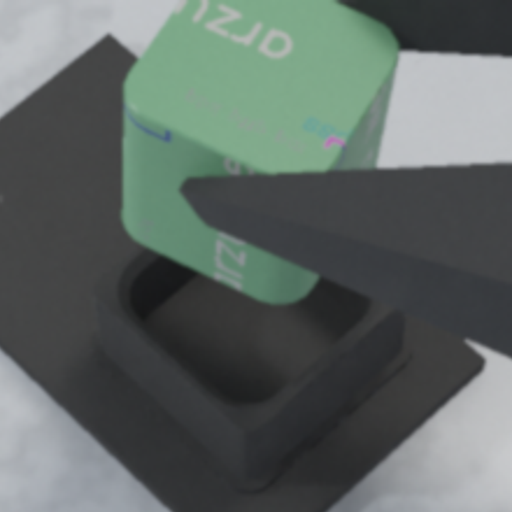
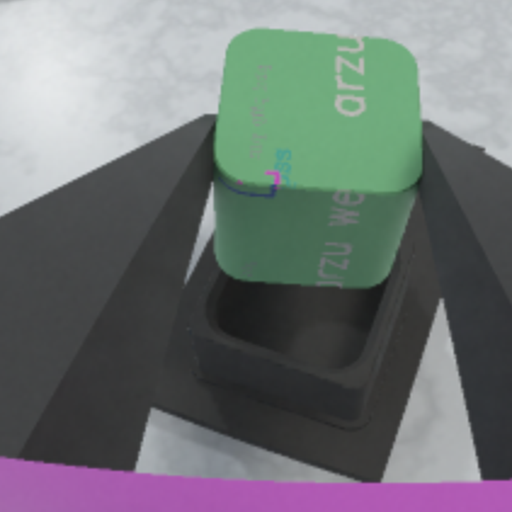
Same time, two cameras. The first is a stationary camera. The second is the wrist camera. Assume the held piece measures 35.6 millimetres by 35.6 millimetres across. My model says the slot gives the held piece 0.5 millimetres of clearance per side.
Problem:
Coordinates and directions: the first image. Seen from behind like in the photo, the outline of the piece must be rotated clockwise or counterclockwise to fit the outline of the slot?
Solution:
clockwise
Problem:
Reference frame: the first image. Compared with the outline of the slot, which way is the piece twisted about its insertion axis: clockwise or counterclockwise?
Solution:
It's twisted counterclockwise.
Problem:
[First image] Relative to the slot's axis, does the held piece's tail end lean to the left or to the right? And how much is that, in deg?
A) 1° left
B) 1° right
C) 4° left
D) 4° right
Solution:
D
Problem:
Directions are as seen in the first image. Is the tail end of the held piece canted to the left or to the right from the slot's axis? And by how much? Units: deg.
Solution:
4° right
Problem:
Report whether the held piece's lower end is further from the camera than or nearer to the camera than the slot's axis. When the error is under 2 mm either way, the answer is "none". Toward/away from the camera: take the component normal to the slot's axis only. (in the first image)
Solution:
none
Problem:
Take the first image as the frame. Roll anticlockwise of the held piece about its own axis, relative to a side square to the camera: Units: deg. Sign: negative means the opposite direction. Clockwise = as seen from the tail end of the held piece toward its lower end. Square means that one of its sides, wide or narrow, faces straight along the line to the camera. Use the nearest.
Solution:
-22
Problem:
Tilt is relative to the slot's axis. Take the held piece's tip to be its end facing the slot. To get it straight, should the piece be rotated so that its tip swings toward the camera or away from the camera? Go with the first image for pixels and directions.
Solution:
Away from the camera
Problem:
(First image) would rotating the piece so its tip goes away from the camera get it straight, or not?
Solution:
yes
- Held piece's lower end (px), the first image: (249, 197)
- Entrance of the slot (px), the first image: (250, 290)
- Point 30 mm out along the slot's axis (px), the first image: (248, 201)
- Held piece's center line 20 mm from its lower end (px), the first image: (257, 125)
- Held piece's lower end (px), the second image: (305, 209)
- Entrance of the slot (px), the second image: (304, 284)
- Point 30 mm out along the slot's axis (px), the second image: (305, 212)
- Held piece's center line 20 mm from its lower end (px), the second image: (313, 153)
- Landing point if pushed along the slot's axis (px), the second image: (304, 284)
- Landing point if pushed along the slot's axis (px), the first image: (250, 290)
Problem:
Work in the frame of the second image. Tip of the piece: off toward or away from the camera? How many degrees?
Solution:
Away, 3°
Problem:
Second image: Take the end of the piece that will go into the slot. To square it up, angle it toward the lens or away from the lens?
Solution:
Toward the lens
